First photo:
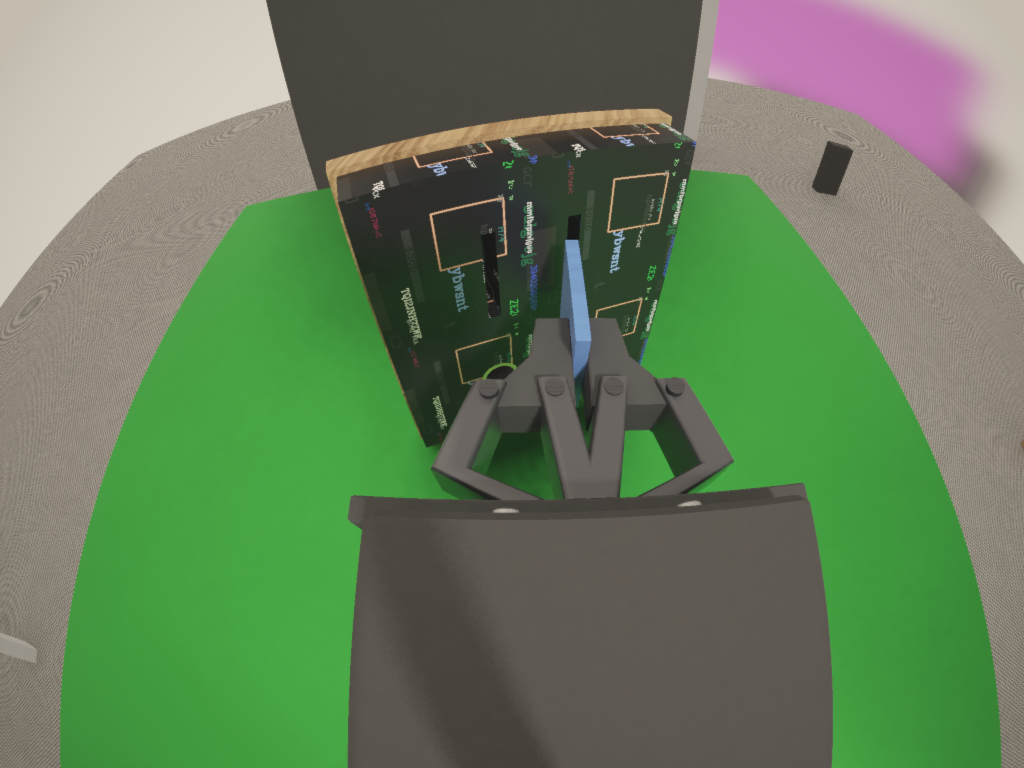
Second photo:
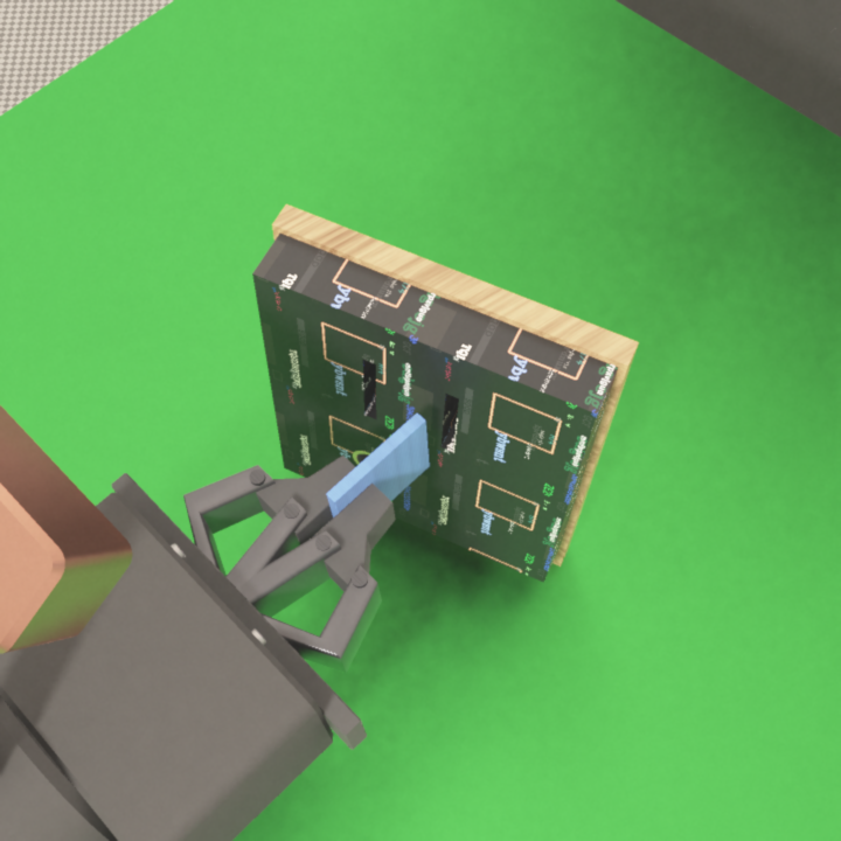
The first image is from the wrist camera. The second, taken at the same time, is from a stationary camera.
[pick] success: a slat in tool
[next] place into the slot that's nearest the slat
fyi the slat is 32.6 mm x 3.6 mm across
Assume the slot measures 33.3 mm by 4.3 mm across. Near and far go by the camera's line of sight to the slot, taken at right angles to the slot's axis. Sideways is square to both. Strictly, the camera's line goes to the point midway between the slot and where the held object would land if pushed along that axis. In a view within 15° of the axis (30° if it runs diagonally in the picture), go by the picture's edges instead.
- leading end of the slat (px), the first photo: (568, 279)
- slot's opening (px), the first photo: (571, 258)
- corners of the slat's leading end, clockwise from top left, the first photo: (565, 239), (577, 239), (570, 313), (559, 313)
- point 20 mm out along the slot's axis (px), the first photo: (600, 297)
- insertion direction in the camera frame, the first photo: [-0.34, -0.75, 0.57]
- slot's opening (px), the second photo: (449, 424)
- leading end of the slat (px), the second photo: (423, 440)
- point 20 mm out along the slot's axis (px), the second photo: (421, 476)
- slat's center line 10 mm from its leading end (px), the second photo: (400, 461)
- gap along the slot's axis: 8.0 mm
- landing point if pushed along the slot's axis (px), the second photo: (434, 419)
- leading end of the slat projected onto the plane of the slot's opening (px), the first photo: (557, 264)
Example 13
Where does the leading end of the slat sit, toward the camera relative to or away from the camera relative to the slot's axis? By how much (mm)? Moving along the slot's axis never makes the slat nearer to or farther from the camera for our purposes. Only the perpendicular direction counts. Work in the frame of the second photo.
2.1 mm away
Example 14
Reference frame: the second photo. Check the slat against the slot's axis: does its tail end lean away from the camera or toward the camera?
away
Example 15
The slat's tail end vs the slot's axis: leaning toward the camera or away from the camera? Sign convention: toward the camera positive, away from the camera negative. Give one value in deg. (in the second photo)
-9.6
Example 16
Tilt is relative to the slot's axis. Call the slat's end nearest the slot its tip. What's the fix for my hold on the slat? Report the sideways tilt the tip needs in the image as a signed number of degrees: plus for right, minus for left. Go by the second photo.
-19.0°
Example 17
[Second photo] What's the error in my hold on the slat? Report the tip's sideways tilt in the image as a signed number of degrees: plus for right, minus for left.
19.0°
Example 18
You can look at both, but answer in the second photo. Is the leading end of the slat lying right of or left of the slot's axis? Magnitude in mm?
4.6 mm left
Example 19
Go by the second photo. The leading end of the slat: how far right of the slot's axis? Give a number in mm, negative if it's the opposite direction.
-4.6
